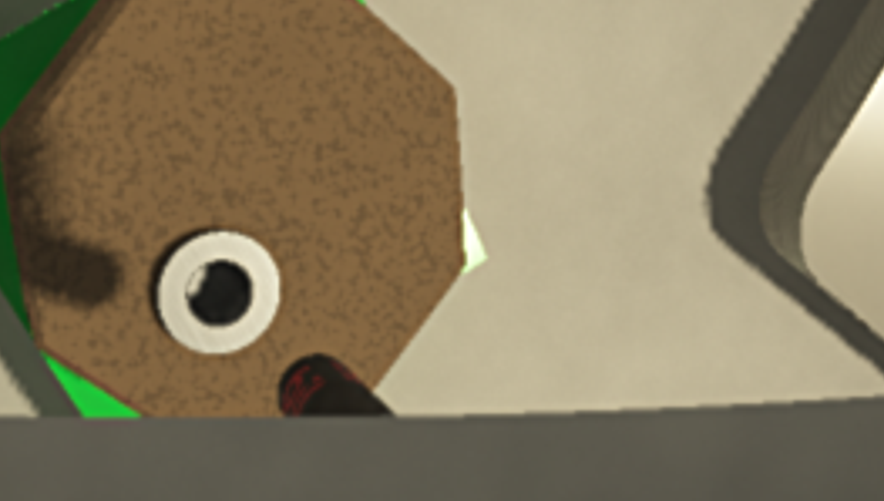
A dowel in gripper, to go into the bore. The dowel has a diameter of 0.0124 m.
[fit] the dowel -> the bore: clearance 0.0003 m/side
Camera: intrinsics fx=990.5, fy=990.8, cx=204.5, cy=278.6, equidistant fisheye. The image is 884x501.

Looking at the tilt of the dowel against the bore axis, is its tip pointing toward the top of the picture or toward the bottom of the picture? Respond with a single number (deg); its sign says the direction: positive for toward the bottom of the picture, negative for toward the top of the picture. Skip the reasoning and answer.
+2

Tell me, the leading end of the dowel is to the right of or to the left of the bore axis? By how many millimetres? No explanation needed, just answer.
3 mm right

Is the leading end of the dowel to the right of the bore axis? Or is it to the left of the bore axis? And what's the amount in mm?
3 mm right

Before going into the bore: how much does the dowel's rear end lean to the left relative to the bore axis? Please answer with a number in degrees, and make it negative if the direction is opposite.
+5

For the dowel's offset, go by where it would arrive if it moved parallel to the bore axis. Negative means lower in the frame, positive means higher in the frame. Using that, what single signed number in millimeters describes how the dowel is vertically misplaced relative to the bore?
-4 mm

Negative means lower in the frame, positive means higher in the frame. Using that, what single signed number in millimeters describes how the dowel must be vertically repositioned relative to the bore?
+4 mm

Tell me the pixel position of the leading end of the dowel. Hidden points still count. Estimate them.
(313, 390)

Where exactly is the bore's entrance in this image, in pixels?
(220, 293)

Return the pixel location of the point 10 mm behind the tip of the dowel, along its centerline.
(331, 410)

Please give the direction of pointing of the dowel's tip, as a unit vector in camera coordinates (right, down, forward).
[-0.16, -0.20, 0.97]

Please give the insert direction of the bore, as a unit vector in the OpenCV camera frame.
[-0.24, -0.23, 0.94]

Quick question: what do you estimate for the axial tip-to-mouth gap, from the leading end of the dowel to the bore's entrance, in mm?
45

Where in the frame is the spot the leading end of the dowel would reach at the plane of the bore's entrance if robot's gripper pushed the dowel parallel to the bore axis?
(236, 314)

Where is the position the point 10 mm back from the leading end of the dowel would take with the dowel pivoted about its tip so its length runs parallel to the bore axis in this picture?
(337, 413)
